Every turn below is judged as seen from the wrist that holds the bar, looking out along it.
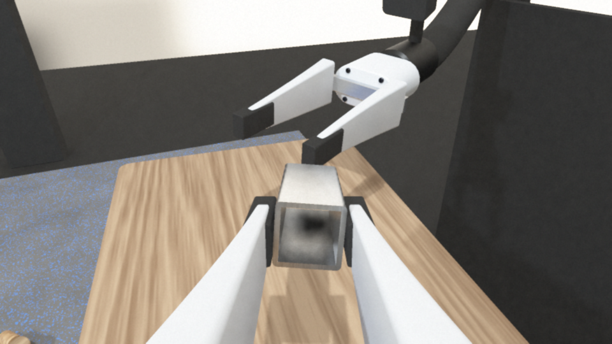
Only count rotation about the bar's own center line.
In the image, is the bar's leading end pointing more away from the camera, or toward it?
Away
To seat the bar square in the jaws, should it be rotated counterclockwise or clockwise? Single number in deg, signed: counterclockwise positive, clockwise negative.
4
